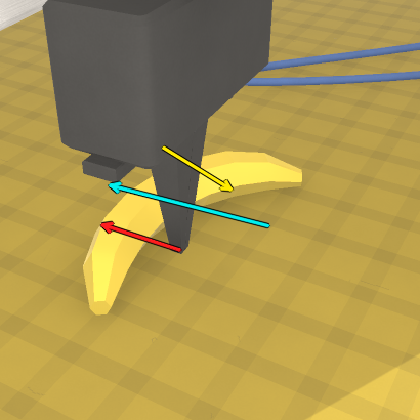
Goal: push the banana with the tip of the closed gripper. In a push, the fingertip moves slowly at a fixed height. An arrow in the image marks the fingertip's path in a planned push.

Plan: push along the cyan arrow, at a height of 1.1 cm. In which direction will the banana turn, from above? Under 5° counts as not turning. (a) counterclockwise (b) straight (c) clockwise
a
